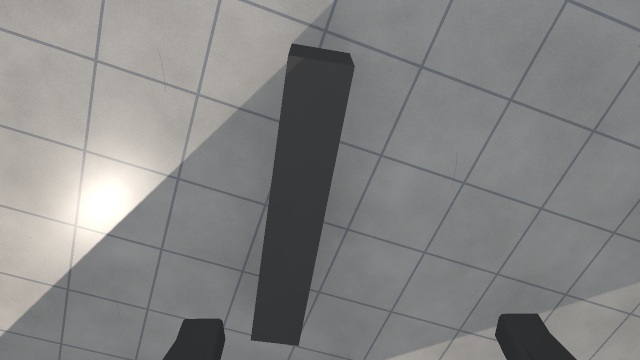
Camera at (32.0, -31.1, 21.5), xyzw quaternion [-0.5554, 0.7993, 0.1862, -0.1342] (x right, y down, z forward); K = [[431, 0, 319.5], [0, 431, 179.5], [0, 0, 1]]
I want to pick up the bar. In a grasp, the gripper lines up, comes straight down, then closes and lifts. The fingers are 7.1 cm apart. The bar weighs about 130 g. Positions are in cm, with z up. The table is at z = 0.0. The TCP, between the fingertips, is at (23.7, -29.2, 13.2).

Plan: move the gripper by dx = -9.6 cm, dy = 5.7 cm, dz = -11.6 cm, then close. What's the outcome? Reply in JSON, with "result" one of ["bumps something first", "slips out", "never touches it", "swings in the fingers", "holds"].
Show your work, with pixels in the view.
Open fingertips: (244, 318) and (360, 317)
Their height above the table: 1.6 cm
Way in: clear.
The fingers overlap it by 1.4 cm from their tips.
Width at the pads: 2.8 cm
Once gripped, the pads press on it about 5° from head-on.
Weight: about 130 g
Center of mass: (295, 210), 7.7 cm horizontally from the middle of where it's gripped
The pads can hold that.
Answer: {"result": "holds"}
